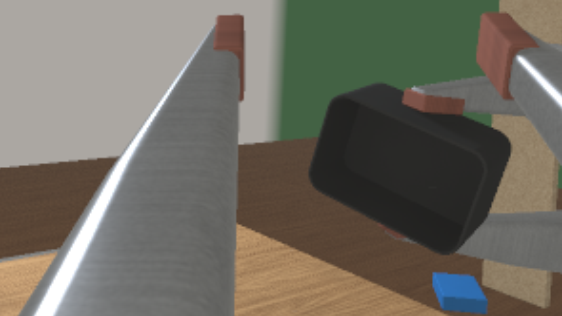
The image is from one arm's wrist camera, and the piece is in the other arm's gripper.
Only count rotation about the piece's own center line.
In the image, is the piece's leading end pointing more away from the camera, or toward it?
toward
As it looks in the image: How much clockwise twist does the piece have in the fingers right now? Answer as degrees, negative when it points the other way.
8
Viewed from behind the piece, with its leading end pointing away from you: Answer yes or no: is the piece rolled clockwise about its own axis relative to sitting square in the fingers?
no
